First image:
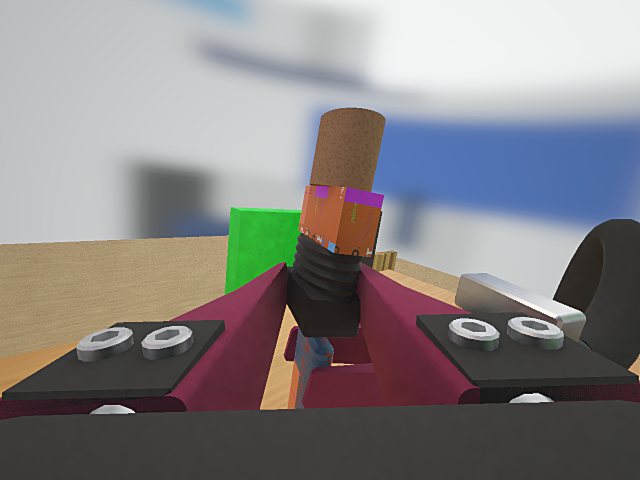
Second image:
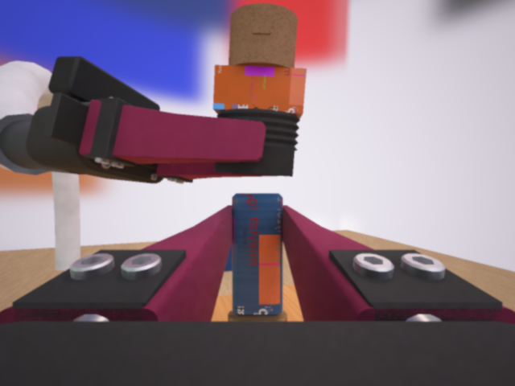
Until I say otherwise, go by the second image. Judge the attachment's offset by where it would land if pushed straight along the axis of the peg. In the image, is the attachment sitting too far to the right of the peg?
No
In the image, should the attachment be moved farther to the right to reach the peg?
Yes
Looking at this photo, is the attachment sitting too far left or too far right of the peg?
It's sitting too far left.
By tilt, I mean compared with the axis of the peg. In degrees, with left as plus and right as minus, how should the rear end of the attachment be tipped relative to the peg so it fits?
+4°
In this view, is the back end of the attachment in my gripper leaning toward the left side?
No
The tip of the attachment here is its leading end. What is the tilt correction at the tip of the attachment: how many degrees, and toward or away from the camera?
4° toward the camera
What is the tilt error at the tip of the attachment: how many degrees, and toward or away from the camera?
4° away from the camera
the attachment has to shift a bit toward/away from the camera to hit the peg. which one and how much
toward, 2.5 mm
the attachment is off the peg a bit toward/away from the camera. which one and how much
away, 2.5 mm
